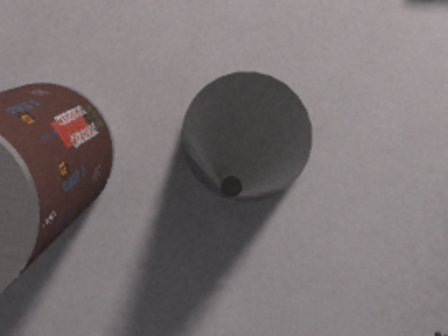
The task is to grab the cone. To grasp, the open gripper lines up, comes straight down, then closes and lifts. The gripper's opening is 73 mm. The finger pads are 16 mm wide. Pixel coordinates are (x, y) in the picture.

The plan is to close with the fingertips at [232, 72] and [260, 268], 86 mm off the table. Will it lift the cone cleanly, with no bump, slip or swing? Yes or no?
Yes
